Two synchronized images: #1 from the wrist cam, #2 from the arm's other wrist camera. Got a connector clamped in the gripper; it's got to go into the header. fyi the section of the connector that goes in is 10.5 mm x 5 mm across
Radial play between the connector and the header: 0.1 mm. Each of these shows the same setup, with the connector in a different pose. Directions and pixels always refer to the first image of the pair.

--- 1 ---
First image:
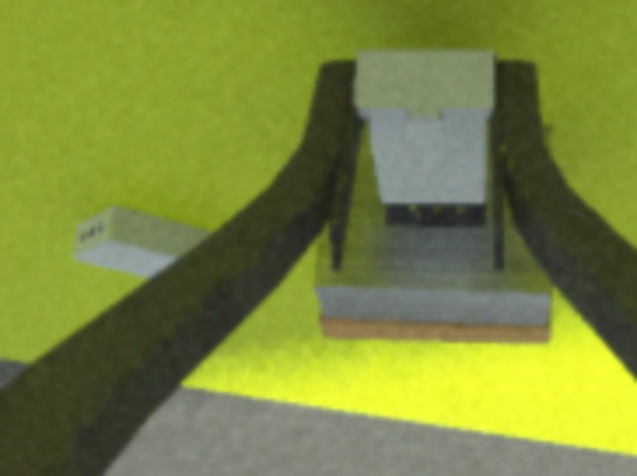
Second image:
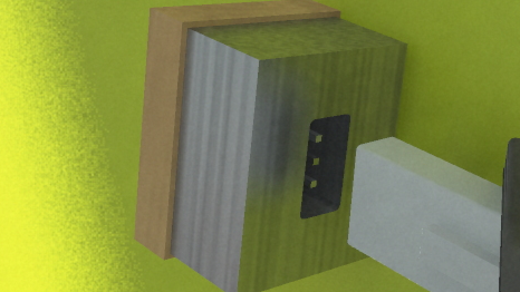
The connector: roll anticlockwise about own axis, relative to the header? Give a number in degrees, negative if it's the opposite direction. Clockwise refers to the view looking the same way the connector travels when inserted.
+2.1
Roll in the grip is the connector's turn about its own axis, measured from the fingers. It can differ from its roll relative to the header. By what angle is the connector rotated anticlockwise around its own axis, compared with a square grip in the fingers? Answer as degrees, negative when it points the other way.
+0.1
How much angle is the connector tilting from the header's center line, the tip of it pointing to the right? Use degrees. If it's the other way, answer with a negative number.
0.0
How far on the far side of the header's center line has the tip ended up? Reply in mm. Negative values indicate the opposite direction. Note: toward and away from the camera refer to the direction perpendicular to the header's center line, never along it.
-0.1
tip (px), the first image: (433, 180)

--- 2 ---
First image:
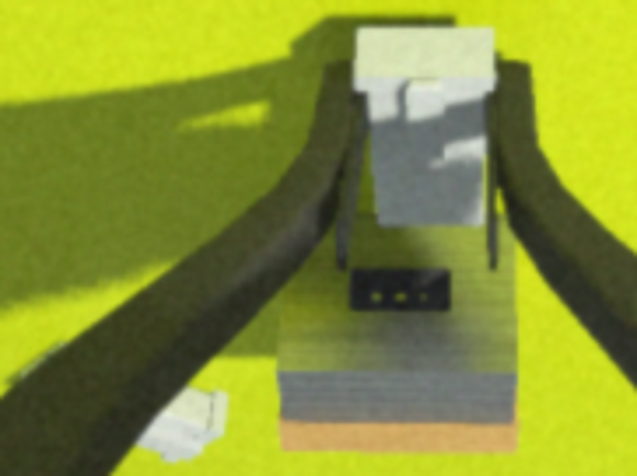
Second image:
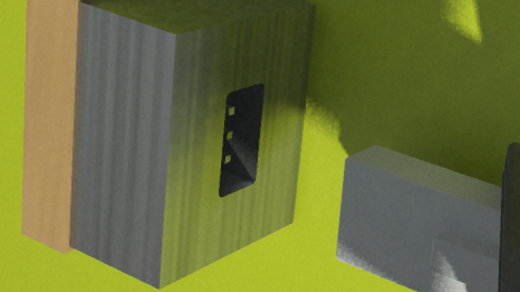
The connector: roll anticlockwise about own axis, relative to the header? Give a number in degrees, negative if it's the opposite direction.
0.0
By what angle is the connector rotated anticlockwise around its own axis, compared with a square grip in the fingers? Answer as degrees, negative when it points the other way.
0.0
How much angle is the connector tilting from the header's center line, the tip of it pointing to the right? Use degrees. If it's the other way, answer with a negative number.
+1.4
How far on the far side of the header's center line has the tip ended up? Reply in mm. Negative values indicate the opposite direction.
+2.6
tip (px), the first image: (431, 205)

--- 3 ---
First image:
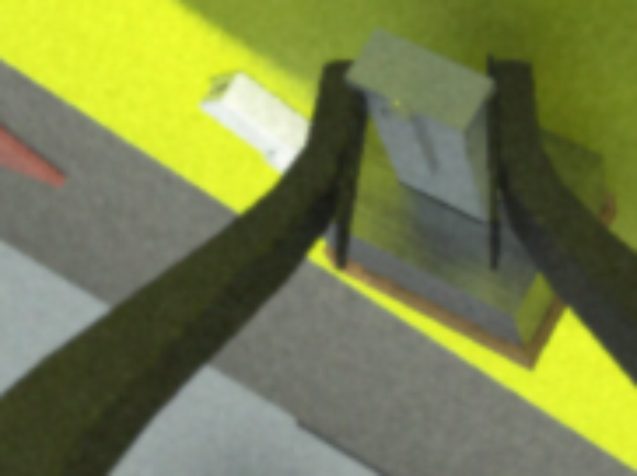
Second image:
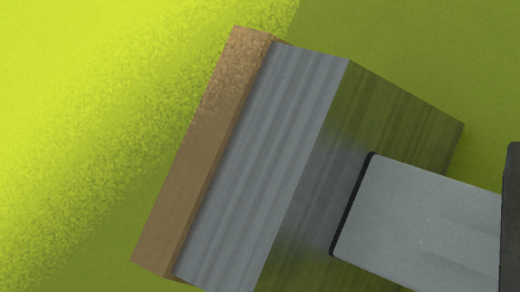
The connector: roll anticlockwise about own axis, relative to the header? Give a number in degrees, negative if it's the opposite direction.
0.0
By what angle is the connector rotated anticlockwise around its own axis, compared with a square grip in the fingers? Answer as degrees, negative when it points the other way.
-29.3
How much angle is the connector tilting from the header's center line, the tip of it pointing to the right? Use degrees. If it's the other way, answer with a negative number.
-0.2
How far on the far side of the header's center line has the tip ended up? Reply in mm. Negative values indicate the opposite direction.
+0.1
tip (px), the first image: (453, 181)

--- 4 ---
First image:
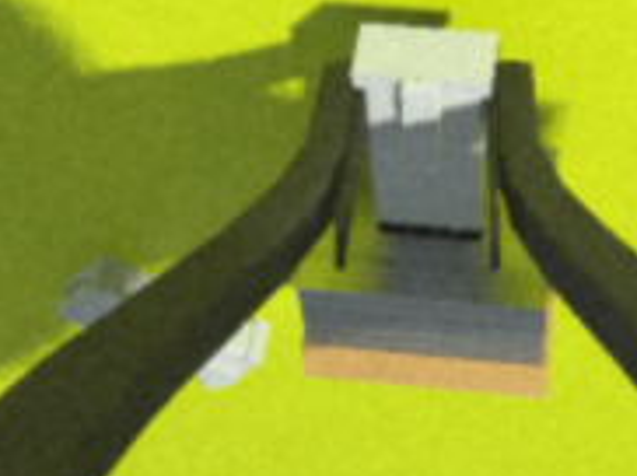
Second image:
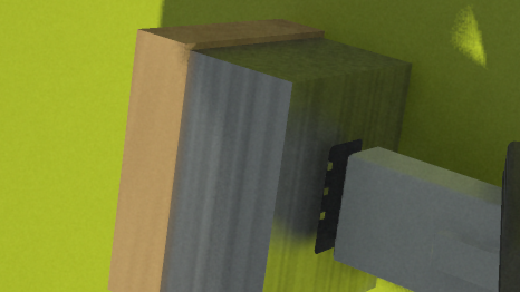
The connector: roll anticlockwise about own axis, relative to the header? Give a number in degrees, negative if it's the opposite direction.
0.0
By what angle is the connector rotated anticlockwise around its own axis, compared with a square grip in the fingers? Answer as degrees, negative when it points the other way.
-5.9
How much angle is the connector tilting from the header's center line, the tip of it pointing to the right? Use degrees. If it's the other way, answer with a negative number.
0.0
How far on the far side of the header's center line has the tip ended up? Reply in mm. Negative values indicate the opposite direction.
+0.1
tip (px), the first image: (432, 205)

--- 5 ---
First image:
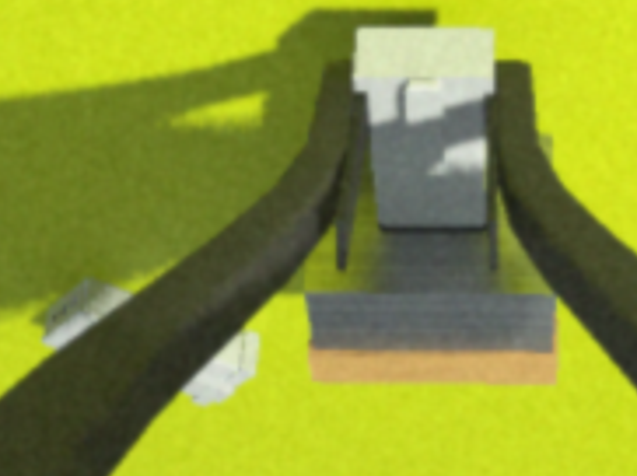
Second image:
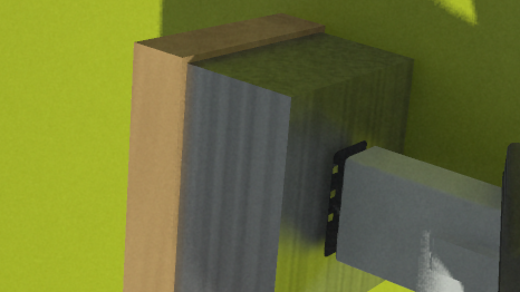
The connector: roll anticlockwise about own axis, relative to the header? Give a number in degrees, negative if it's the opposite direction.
0.0
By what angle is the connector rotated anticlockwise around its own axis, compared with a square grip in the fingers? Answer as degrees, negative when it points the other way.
-0.7
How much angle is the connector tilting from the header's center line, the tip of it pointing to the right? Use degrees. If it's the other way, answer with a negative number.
+0.2
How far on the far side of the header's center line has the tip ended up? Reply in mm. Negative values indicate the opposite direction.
-0.1
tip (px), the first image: (432, 205)

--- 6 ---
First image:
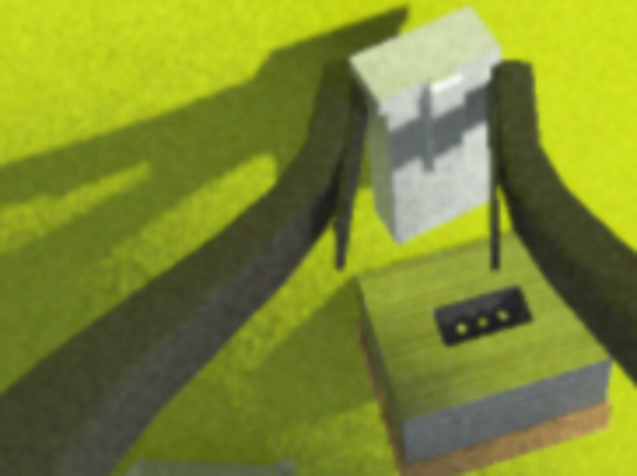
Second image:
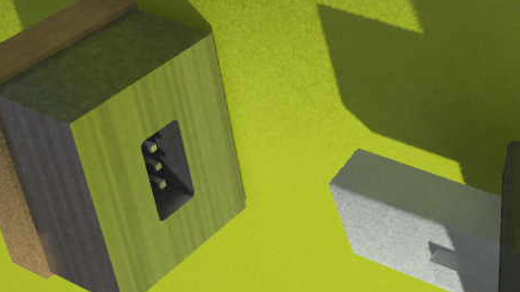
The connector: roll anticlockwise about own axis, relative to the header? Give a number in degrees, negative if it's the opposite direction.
+11.6
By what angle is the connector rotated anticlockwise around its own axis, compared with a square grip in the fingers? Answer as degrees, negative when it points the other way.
+30.0
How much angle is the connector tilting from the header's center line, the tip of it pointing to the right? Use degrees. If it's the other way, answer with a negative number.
+0.4
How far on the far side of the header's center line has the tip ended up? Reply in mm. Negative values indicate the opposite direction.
-1.4
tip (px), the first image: (431, 205)
